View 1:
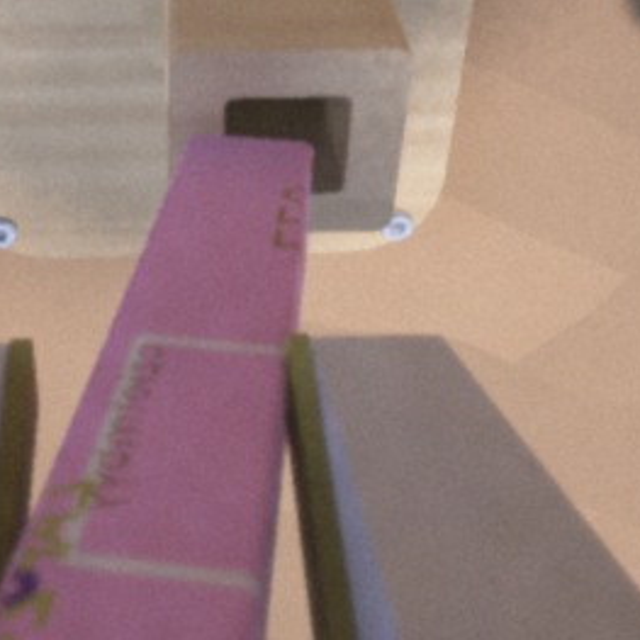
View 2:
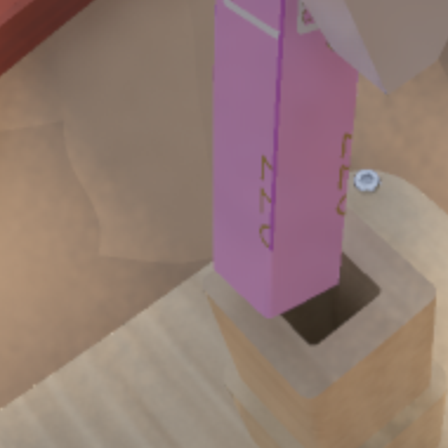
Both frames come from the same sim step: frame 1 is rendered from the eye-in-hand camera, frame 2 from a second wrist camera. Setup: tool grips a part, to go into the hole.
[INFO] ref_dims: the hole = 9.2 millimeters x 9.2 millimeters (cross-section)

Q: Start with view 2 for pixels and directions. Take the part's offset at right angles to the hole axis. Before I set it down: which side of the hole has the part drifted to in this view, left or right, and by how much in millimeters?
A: Left, 4 millimeters

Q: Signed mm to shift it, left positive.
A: -4 mm

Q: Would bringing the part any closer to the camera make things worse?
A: No

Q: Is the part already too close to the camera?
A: No

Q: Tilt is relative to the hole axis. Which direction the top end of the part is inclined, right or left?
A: It is inclined to the right.

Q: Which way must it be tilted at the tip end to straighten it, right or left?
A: right

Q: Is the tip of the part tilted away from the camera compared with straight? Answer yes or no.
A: no

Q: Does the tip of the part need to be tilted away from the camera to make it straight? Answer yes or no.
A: yes
